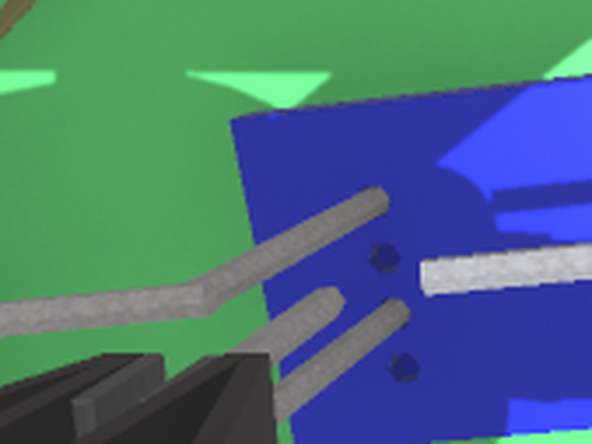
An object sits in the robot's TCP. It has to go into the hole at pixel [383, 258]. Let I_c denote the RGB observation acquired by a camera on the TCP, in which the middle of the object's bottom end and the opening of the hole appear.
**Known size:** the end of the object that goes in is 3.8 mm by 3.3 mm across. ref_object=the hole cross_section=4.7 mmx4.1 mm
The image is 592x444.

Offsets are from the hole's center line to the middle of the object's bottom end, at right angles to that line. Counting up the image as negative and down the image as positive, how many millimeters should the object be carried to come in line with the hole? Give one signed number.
+3 mm

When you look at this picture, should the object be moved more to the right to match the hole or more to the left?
left

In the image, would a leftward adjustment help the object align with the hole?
Yes

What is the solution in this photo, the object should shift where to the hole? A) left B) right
A
